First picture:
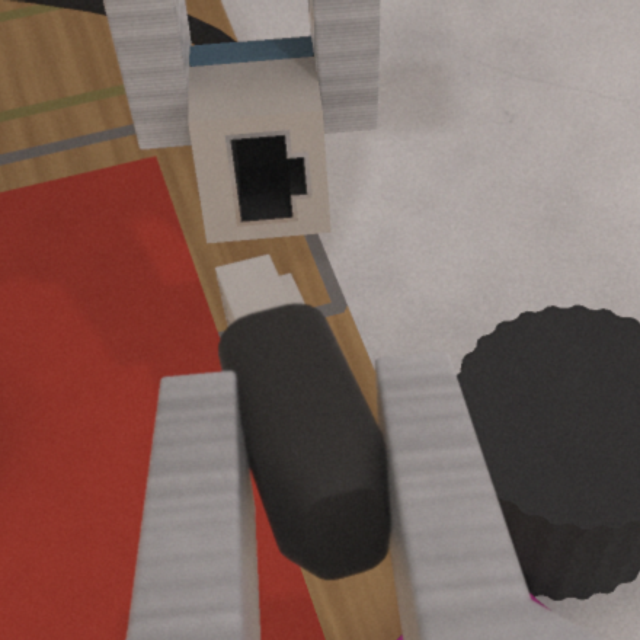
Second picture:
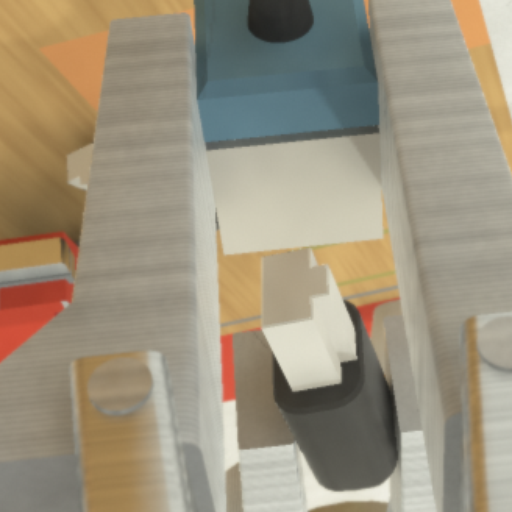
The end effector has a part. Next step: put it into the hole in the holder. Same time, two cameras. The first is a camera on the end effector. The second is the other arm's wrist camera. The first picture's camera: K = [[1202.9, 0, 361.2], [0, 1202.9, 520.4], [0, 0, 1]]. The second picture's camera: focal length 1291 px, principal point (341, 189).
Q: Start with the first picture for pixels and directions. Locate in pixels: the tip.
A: (249, 300)
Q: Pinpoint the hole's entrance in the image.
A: (262, 179)
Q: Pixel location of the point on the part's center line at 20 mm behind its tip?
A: (289, 398)
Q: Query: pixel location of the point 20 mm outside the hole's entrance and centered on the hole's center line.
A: (268, 262)
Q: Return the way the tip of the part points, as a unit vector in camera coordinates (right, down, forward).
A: [-0.29, -0.66, 0.69]
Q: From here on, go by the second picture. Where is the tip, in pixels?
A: (286, 286)
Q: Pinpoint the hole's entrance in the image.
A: (297, 186)
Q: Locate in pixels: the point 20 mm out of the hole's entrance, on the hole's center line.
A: (308, 296)
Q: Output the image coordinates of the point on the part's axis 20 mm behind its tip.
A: (325, 372)
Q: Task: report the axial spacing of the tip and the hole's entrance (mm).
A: 22.1
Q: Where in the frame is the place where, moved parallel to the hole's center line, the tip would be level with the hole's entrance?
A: (271, 165)
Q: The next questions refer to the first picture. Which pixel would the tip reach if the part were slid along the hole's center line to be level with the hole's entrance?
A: (245, 206)
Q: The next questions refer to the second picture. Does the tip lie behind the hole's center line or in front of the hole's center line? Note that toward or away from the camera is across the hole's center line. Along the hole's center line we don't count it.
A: Behind
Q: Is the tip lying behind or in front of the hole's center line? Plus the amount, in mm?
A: 3.7 mm behind
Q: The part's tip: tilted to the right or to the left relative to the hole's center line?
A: Left
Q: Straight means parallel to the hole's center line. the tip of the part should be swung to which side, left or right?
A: right
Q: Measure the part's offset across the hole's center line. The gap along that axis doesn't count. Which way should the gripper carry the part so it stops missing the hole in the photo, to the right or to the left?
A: It should carry it to the right.
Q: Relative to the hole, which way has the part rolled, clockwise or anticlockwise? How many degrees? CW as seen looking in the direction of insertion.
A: 3° anticlockwise
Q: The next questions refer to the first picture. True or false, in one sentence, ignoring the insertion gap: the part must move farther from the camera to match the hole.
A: False, it must not move farther from the camera.
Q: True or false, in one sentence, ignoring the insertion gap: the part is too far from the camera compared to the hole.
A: True, it is too far from the camera.
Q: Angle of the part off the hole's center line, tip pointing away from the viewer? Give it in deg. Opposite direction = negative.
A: 1
